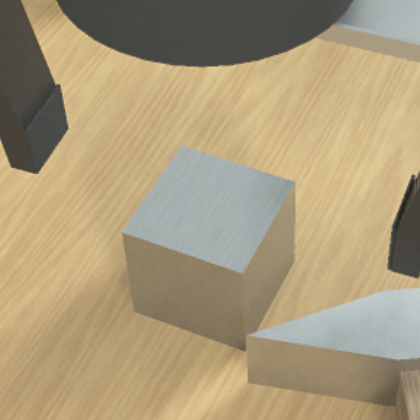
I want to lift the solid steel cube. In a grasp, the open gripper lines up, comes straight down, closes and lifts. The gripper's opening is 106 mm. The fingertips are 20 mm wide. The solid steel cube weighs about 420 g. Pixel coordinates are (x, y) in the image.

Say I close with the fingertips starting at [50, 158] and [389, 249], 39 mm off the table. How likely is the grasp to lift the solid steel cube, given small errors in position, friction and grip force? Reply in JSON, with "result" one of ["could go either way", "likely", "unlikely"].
{"result": "could go either way"}
